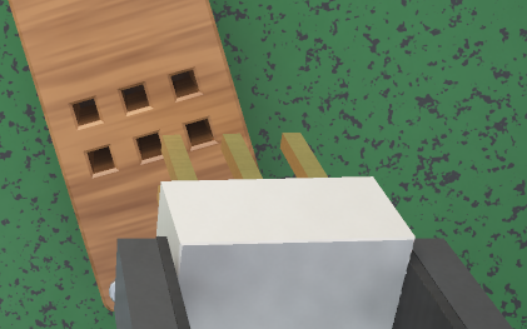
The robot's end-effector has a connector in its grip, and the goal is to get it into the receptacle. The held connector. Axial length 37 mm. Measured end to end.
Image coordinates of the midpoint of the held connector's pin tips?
(227, 166)

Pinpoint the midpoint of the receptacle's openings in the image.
(142, 123)

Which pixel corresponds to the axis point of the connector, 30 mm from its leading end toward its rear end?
(273, 270)

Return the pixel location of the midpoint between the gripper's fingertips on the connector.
(274, 270)

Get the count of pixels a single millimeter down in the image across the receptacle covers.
4.2

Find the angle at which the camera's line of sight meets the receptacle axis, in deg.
13 degrees

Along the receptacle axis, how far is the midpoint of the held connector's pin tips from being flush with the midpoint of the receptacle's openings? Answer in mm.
Can't tell exactly from nearly end-on: roughly 17 to 38 mm. A side view would settle it.

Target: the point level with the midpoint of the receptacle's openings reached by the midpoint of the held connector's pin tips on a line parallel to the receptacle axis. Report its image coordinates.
(210, 135)

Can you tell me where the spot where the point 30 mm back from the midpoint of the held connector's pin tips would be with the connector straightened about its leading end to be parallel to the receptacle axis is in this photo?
(254, 216)

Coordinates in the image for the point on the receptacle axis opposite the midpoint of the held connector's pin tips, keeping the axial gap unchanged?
(149, 152)

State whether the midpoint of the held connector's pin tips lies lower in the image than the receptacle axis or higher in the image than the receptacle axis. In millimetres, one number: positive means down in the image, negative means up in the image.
2.6

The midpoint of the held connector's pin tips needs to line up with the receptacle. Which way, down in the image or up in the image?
Up

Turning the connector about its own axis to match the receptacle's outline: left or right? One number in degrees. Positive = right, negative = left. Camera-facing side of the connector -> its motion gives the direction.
-18

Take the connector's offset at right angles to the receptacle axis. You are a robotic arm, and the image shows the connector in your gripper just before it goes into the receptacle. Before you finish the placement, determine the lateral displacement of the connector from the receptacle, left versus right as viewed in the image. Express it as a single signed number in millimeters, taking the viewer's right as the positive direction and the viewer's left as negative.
+15.6 mm

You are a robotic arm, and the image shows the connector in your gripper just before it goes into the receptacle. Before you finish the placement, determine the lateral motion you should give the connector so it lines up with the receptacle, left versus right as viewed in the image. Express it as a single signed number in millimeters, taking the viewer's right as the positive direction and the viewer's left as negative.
-15.6 mm

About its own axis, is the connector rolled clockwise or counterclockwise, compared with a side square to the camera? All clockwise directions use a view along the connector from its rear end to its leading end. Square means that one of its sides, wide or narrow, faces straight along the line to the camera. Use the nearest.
Clockwise

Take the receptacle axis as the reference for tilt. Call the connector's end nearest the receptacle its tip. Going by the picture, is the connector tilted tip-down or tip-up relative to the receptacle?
tip-up

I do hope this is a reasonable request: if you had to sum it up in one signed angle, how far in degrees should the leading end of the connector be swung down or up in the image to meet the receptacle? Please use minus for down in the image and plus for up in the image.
-19°

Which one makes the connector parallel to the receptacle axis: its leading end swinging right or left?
Right

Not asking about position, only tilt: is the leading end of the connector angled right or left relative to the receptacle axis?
Left
